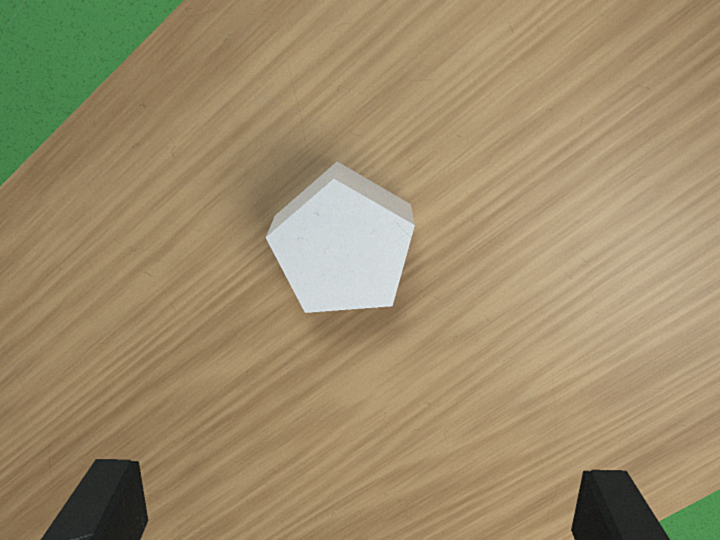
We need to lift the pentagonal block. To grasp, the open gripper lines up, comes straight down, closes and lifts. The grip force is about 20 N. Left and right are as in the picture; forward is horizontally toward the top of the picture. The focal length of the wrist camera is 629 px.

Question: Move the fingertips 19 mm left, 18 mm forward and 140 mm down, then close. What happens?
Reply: It's held firmly, and lifts cleanly.

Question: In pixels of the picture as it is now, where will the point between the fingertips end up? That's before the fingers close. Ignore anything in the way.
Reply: [320, 231]

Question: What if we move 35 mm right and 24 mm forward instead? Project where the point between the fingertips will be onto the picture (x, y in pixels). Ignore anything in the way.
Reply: [508, 418]

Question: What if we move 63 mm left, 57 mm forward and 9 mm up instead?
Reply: [45, 304]

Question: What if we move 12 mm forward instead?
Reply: [361, 456]

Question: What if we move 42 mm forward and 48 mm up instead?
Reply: [355, 513]
